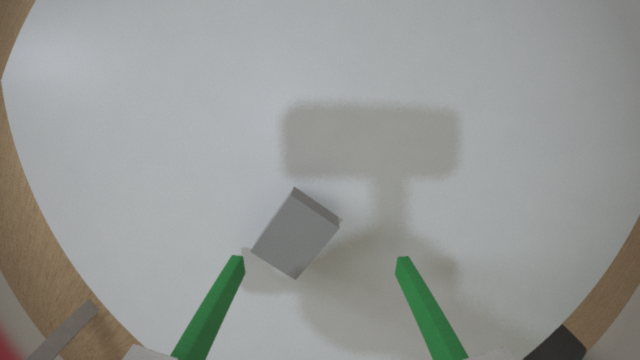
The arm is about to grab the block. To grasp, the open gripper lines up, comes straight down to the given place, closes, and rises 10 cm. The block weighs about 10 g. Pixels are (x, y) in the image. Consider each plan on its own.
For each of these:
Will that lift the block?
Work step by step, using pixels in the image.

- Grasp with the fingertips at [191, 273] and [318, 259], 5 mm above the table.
Way in: clear.
The fingers overlap it by 9 mm from their tips.
They only catch its edge, so the first finger pushes it aside.
Answer: No.

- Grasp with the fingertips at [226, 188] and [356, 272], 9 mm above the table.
Way in: clear.
The fingers overlap it by 5 mm from their tips.
Width at the pads: 24 mm
Once gripped, the pads press on it head-on.
Weight: about 10 g
Center of mass: [294, 234], 1 mm horizontally from the middle of where it's gripped
The pads can hold that.
Answer: Yes.

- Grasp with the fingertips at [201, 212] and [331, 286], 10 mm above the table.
Way in: clear.
The fingers overlap it by 4 mm from their tips.
Width at the pads: 25 mm
Once gripped, the pads press on it about 5° from head-on.
Weight: about 10 g
Center of mass: [294, 234], 14 mm horizontally from the middle of where it's gripped
The pads can hold that.
Answer: Yes.

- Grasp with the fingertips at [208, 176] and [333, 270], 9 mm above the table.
Way in: clear.
The fingers overlap it by 5 mm from their tips.
Width at the pads: 24 mm
Once gripped, the pads press on it head-on.
Weight: about 10 g
Center of mass: [294, 234], 3 mm horizontally from the middle of where it's gripped
The pads can hold that.
Answer: Yes.

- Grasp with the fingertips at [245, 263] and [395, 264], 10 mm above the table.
Way in: clear.
The fingers overlap it by 4 mm from their tips.
They meet a corner or a slope.
That's too steep for friction to hold.
Answer: No.

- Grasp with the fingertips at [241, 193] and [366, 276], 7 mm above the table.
Way in: clear.
The fingers overlap it by 7 mm from their tips.
Width at the pads: 24 mm
Once gripped, the pads press on it head-on.
Weight: about 10 g
Center of mass: [294, 234], 1 mm horizontally from the middle of where it's gripped
The pads can hold that.
Answer: Yes.
